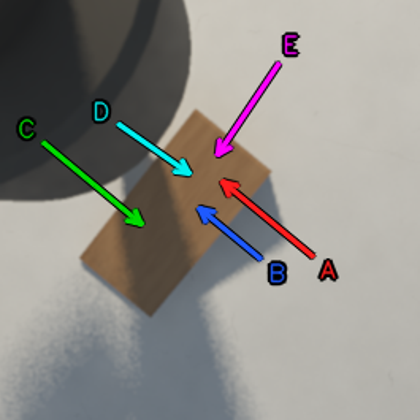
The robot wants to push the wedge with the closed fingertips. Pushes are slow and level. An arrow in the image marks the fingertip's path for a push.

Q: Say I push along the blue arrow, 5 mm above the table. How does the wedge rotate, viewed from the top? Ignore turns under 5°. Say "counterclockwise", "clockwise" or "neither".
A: neither
